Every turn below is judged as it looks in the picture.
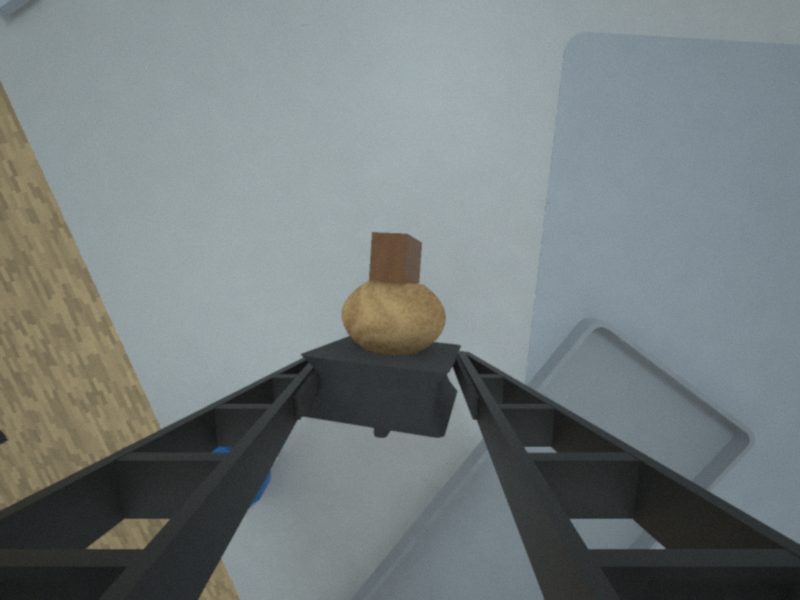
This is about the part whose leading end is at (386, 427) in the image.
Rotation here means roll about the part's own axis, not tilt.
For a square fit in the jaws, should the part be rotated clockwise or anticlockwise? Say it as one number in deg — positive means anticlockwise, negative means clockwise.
+13
